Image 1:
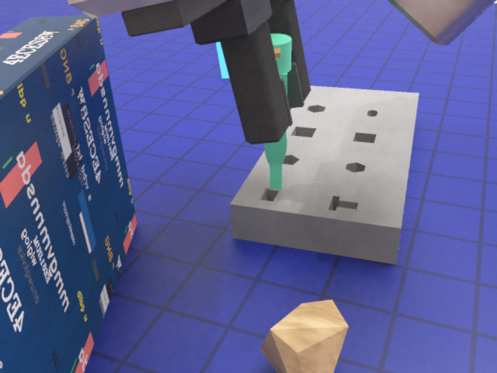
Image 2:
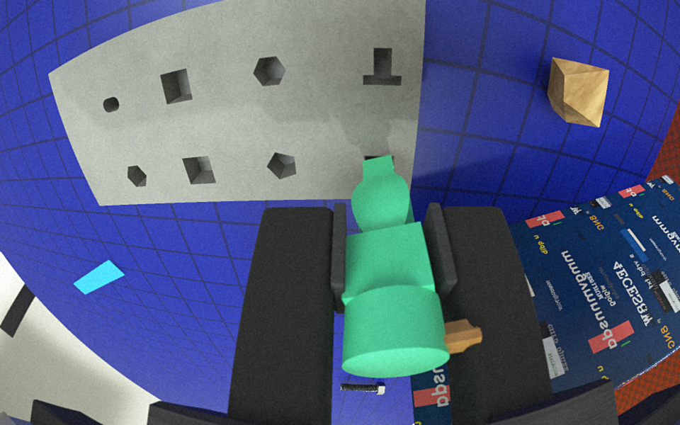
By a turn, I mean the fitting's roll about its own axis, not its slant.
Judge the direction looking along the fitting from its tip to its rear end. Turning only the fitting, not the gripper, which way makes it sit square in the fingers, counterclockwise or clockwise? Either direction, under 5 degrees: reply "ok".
counterclockwise

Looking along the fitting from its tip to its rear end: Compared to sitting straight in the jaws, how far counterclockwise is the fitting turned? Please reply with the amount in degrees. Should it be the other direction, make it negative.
-15

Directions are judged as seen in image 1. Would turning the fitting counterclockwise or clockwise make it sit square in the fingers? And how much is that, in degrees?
clockwise, 15 degrees
